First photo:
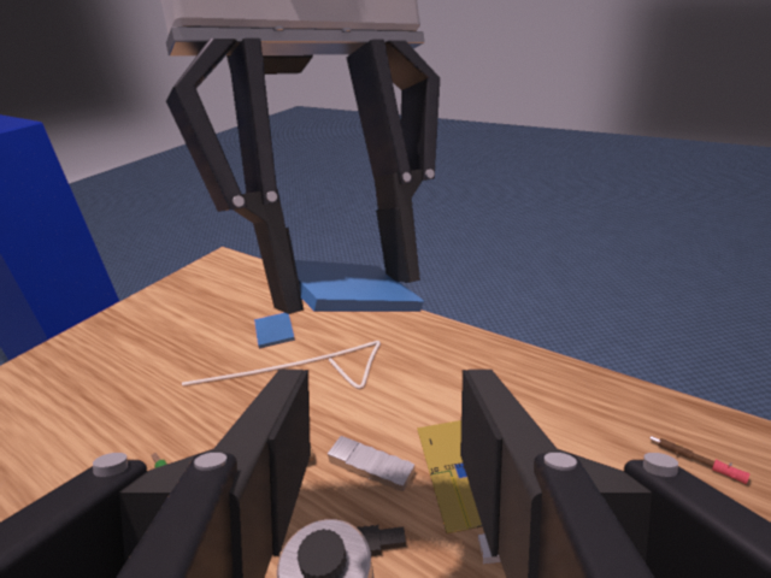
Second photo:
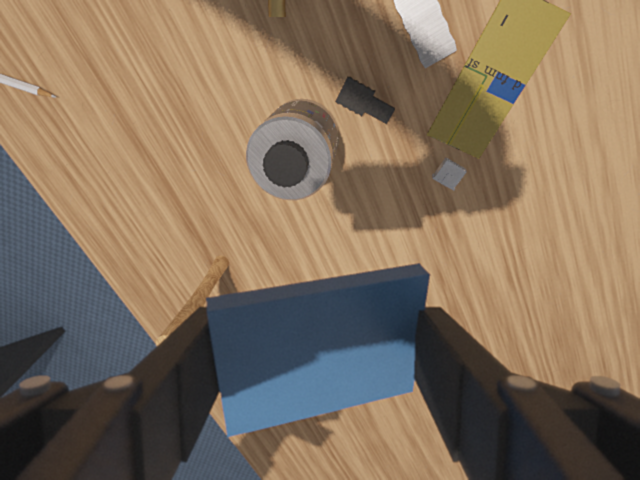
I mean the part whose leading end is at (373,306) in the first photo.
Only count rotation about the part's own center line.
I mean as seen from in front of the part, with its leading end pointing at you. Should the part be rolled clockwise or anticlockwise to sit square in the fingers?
Anticlockwise
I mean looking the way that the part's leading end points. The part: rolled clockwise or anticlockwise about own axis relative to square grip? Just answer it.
Anticlockwise
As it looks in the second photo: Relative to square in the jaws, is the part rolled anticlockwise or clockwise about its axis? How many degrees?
16° anticlockwise
